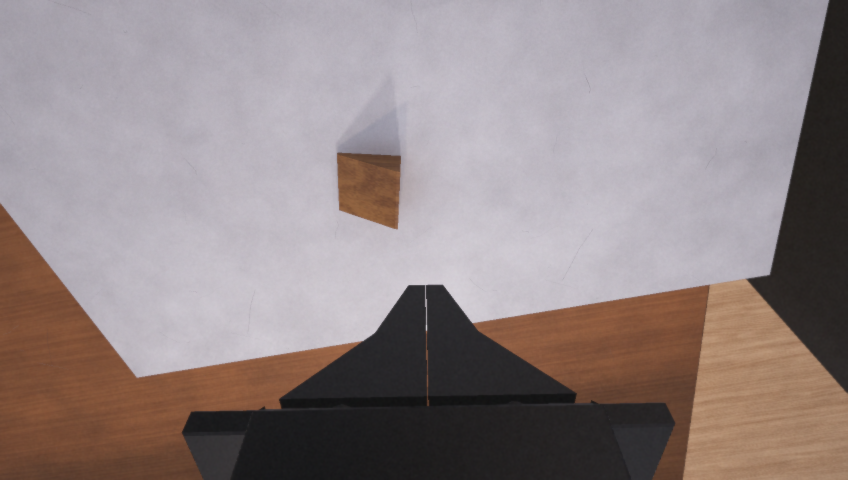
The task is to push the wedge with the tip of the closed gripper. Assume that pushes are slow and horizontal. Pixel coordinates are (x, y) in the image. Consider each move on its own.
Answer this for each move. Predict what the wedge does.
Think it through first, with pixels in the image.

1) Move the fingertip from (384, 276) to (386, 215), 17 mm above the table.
Center of mass: (376, 189)
Looking along the push, its line passes 7 mm right of the center of mass.
Pushing on the right turns it counterclockwise.
Answer: It slides, and turns counterclockwise by about 10° (seen from above).

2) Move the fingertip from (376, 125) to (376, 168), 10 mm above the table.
Center of mass: (376, 189)
The line of the push goes through the center of mass.
That leaves almost no lever to turn it.
Answer: It slides along with almost no turn.

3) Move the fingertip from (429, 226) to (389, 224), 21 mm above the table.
Center of mass: (376, 189)
Looking along the push, its line passes 22 mm left of the center of mass.
Pushing on the left turns it clockwise.
Answer: It slides, and turns clockwise by about 20° (seen from above).
